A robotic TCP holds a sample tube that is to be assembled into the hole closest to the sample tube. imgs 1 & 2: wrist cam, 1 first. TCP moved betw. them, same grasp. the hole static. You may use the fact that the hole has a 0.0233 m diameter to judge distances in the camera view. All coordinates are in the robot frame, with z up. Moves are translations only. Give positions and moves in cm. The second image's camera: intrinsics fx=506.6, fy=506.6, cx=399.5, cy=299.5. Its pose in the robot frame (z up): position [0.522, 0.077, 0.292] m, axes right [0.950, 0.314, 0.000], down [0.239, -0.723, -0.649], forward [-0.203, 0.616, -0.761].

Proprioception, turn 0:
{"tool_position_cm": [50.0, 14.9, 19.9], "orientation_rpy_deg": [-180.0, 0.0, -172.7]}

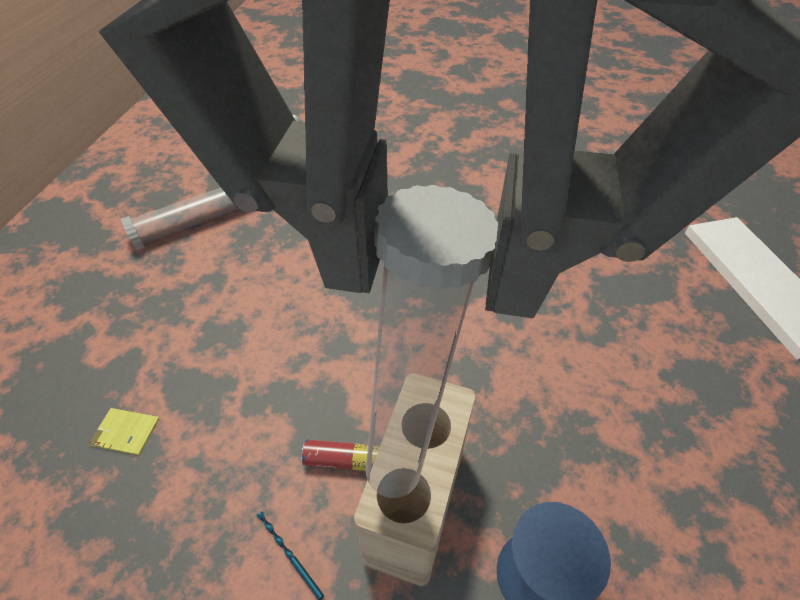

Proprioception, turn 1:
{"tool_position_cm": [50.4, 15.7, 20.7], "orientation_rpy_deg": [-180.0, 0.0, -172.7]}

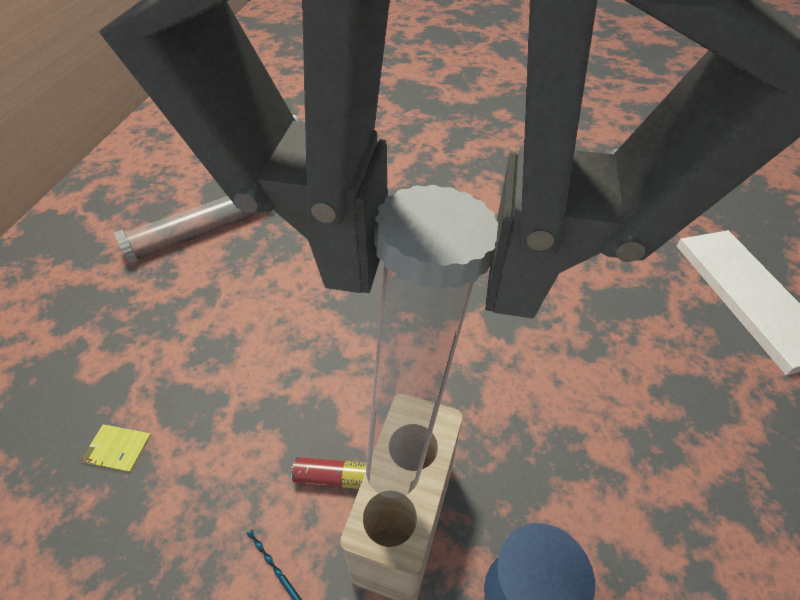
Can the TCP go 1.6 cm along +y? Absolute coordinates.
[50.4, 17.3, 20.7]

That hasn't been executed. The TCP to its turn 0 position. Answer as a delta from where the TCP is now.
[-0.4, -0.8, -0.8]
